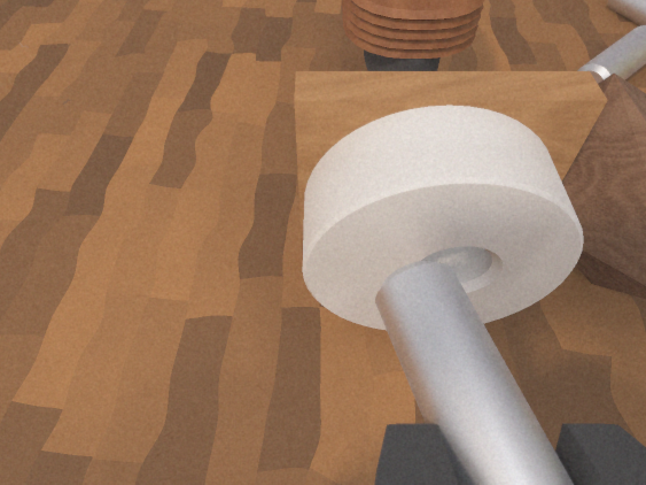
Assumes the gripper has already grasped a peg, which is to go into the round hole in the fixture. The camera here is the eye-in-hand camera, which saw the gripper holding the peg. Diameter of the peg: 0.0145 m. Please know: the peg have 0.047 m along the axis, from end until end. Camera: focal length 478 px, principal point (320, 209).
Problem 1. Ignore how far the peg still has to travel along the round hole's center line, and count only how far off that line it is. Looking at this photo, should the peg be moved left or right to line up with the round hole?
It should be moved right.

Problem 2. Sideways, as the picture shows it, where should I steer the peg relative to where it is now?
Further right

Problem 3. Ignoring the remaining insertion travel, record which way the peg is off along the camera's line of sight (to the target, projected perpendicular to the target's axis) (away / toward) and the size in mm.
Toward, 14.8 mm

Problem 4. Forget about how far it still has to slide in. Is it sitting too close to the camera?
Yes

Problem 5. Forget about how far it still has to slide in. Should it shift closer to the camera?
No

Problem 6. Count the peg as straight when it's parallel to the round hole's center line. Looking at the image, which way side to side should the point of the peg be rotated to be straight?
Right

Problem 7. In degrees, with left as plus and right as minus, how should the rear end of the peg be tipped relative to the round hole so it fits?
+15.9°

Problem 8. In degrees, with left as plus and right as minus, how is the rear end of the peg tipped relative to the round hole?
-15.9°
